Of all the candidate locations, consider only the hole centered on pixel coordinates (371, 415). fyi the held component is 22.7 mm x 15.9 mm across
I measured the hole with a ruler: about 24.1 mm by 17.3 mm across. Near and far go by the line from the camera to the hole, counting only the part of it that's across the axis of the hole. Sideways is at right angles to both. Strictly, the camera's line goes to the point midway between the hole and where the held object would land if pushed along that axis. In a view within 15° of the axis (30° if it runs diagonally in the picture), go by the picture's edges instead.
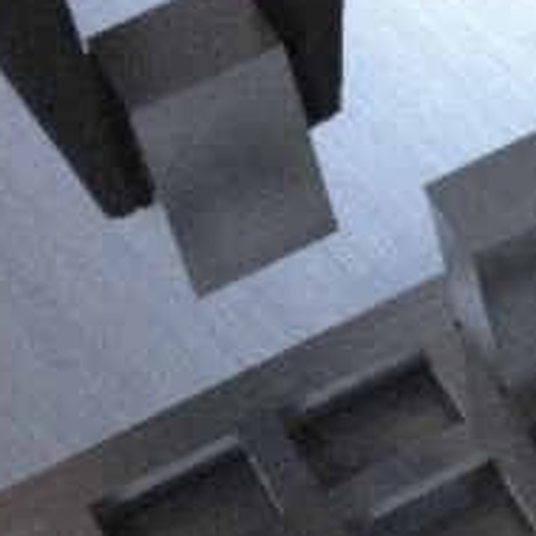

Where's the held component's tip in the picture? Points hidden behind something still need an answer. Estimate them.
[246, 229]

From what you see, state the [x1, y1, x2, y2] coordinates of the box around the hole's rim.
[273, 340, 468, 493]

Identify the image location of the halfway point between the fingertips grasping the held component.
[222, 157]

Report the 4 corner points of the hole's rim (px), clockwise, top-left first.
[273, 412], [417, 340], [468, 418], [322, 493]

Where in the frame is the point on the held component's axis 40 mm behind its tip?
[189, 61]

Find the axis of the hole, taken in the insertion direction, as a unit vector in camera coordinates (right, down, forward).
[0.00, 0.61, 0.79]

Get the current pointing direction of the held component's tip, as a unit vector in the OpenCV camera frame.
[0.00, 0.60, 0.80]

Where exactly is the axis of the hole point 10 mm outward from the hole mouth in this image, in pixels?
[359, 378]

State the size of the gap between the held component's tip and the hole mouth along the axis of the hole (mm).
28 mm

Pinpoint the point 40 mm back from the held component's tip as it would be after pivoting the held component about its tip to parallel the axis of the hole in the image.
[189, 59]

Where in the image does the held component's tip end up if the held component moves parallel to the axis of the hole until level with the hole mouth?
[281, 336]

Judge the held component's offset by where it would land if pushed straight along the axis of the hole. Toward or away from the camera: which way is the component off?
Away from the camera
